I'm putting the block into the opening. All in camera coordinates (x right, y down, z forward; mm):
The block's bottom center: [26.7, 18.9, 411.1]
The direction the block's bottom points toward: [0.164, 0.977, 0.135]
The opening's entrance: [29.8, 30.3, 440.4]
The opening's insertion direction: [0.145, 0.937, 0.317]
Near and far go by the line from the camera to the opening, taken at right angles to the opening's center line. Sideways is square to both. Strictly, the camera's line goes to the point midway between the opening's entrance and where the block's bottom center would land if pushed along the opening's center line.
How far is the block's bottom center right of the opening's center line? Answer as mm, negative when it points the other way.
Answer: 0
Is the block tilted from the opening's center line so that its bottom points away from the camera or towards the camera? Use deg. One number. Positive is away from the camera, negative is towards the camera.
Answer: -11
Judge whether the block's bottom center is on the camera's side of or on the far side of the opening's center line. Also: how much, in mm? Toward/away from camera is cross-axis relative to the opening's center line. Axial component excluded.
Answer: 24 mm to the camera's side
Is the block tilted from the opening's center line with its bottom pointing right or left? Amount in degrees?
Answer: 1° right
